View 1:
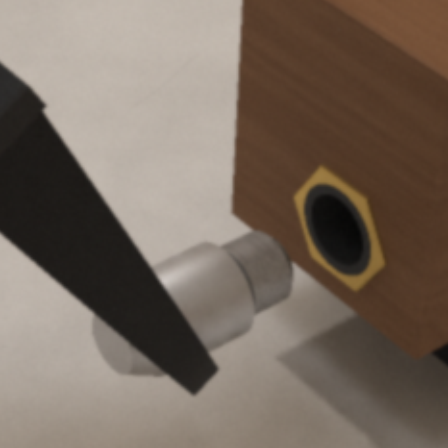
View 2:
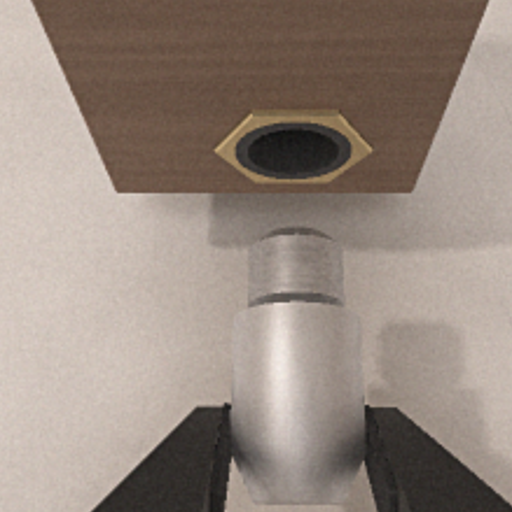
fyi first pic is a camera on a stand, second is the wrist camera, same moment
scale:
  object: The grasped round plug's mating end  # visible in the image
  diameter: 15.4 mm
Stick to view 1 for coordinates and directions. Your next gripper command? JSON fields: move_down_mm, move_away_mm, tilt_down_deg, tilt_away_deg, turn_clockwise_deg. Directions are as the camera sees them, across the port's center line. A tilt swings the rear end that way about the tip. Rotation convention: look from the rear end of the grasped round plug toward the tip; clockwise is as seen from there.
{"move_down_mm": -0.2, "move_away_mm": 0.2, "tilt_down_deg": 0, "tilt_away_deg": 0, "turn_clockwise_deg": 0}
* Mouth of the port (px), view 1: x=337, y=230
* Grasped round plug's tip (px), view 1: x=276, y=261
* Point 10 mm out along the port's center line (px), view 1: x=300, y=248
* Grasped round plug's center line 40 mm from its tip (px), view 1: x=116, y=341
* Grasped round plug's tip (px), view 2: x=295, y=239
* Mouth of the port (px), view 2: x=293, y=152
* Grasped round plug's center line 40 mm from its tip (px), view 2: x=298, y=495
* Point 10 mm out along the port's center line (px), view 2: x=293, y=203
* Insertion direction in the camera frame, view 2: [0.01, -0.91, 0.41]
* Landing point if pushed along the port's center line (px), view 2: x=294, y=152
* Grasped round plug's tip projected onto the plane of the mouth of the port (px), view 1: x=337, y=230
